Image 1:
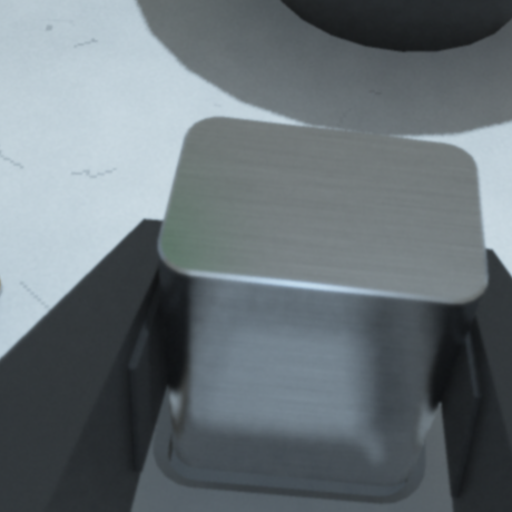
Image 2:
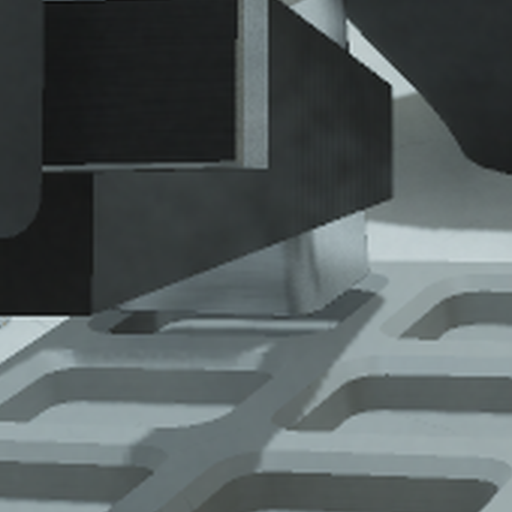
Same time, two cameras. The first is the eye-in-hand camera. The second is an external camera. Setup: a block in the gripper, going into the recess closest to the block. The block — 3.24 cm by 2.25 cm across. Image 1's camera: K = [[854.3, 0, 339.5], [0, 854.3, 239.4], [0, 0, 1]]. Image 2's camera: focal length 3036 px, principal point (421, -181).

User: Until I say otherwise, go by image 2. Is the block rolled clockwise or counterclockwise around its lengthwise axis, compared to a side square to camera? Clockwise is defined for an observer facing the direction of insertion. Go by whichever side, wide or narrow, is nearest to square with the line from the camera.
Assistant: clockwise

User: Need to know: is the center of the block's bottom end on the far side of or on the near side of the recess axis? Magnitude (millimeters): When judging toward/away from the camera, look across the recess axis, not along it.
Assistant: near side, 1.2 mm

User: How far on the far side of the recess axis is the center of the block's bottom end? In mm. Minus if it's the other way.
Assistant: -1.2

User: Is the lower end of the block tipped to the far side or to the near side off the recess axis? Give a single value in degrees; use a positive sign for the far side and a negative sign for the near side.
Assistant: 0

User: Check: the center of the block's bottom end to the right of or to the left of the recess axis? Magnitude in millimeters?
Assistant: 0.0 mm
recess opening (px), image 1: (295, 403)
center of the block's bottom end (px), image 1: (298, 402)
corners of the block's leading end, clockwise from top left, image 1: (195, 324), (413, 347), (414, 490), (167, 466)
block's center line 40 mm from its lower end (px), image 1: (328, 208)
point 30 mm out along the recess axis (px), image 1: (308, 274)
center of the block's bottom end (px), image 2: (237, 289)
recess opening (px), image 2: (239, 302)
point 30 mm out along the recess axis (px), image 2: (212, 87)
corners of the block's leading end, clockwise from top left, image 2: (92, 310), (168, 261), (379, 268), (311, 319)
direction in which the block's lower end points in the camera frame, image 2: [0.09, 0.99, 0.14]
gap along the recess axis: 2.2 mm
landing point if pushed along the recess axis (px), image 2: (239, 304)
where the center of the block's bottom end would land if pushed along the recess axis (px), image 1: (298, 410)

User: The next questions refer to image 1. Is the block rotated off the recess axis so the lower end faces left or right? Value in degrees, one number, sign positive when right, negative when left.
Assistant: -1
